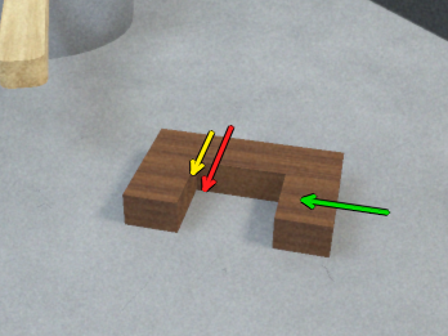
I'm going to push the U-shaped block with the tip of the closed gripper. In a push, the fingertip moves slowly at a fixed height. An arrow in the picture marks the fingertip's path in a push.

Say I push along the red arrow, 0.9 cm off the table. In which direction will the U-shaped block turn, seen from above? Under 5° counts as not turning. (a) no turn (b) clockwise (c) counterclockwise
c
